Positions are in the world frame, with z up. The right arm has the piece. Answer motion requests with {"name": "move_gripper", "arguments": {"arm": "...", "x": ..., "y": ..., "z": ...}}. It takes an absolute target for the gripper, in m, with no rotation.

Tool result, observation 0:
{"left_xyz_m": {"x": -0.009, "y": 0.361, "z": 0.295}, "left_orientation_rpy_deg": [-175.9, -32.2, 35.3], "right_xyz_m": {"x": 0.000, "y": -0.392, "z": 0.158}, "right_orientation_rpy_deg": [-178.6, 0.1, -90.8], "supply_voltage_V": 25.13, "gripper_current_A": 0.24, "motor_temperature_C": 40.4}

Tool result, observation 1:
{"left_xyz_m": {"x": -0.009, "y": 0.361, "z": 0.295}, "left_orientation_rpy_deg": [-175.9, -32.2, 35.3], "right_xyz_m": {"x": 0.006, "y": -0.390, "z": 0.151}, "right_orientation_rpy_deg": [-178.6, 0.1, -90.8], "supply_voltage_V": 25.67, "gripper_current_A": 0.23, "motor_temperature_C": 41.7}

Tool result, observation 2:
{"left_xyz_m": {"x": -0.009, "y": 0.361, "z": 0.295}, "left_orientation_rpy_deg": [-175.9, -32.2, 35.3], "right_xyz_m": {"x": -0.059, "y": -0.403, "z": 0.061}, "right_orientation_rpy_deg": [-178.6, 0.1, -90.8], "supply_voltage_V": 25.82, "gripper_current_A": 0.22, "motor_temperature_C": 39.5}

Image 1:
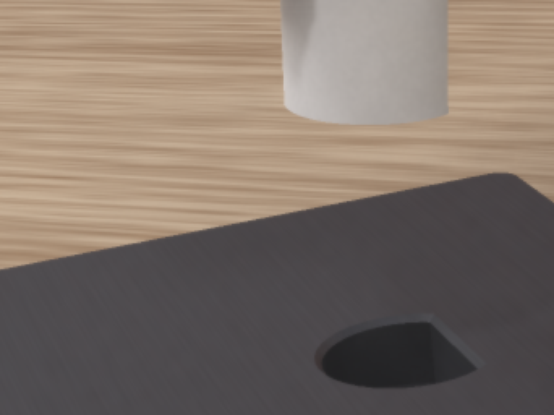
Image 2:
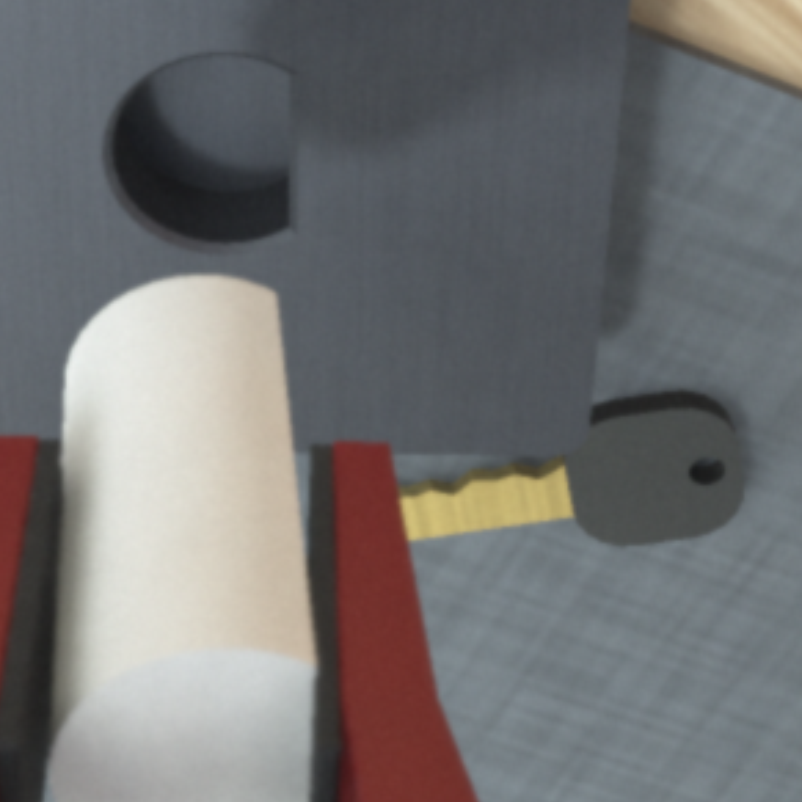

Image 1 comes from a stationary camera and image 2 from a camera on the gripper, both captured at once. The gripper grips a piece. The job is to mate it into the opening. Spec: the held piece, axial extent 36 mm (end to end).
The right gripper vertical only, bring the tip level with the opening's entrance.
{"name": "move_gripper", "arguments": {"arm": "right", "x": -0.059, "y": -0.403, "z": 0.030}}
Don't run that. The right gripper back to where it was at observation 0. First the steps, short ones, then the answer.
Now at {"x": -0.059, "y": -0.403, "z": 0.061}
Move by {"x": 0.059, "y": 0.011, "z": 0.097}
x: -0.059 + 0.059 = 0.000
y: -0.403 + 0.011 = -0.392
z: 0.061 + 0.097 = 0.158
Answer: {"name": "move_gripper", "arguments": {"arm": "right", "x": 0.000, "y": -0.392, "z": 0.158}}
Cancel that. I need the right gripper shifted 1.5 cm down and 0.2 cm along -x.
{"name": "move_gripper", "arguments": {"arm": "right", "x": -0.061, "y": -0.403, "z": 0.046}}
